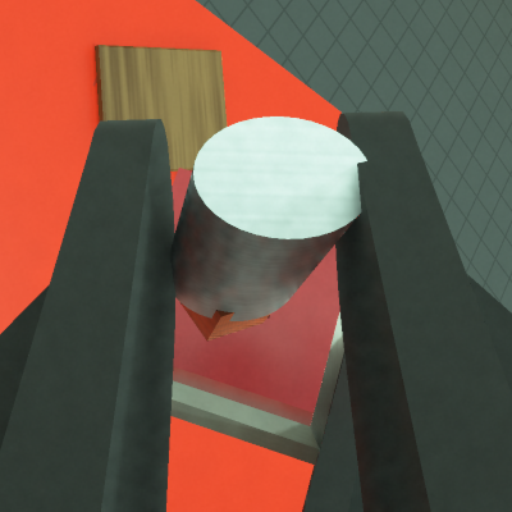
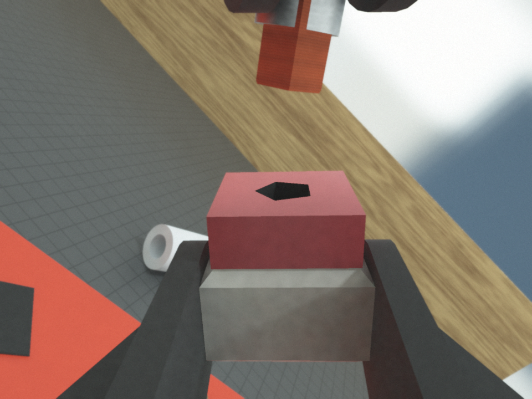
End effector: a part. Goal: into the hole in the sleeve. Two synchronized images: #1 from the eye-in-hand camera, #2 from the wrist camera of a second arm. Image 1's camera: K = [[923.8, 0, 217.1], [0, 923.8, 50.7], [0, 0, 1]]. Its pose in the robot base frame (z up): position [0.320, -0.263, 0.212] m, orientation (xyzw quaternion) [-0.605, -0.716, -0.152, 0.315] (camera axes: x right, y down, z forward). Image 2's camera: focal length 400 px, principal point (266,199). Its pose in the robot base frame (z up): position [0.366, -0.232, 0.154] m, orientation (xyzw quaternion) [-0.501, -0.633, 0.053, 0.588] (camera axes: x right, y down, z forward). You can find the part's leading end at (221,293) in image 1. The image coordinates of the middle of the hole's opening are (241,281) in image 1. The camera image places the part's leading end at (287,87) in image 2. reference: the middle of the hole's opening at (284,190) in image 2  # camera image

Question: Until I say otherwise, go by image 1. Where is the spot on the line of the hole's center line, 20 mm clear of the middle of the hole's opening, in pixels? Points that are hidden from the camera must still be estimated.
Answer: (235,208)

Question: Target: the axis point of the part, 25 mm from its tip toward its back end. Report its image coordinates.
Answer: (273,196)

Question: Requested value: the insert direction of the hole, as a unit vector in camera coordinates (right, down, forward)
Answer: [0.05, 0.52, 0.86]

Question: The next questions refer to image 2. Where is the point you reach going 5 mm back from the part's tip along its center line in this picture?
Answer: (294,45)

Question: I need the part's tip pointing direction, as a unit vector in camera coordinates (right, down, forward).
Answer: [-0.15, 0.93, 0.35]

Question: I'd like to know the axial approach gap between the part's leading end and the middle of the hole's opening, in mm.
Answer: 16 mm

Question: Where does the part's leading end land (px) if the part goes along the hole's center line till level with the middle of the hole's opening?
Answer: (288,204)

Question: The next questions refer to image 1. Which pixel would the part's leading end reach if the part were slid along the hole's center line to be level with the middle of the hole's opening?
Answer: (228,339)

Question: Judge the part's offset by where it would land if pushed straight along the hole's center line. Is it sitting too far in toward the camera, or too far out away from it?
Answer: Too far in toward the camera

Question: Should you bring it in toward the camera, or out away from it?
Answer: Out away from it

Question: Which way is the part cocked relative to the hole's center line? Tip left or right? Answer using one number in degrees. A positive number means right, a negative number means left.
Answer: -9

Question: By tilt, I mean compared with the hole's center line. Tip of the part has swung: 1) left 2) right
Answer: 1

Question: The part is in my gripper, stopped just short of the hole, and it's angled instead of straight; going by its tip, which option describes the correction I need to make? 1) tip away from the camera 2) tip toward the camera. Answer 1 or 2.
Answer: 2

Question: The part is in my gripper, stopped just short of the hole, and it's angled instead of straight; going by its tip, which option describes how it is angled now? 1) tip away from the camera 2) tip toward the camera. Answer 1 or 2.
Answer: 1

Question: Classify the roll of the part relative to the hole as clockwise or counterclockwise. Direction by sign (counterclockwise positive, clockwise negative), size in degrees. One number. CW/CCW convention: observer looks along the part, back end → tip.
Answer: 19

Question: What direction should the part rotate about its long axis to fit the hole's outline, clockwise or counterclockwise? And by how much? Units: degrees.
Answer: clockwise, 19°

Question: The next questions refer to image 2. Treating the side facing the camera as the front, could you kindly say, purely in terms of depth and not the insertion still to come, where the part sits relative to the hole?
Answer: In front of it

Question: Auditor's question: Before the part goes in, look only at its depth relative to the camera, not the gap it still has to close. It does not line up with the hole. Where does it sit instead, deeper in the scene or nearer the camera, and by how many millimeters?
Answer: Nearer the camera, 6 mm
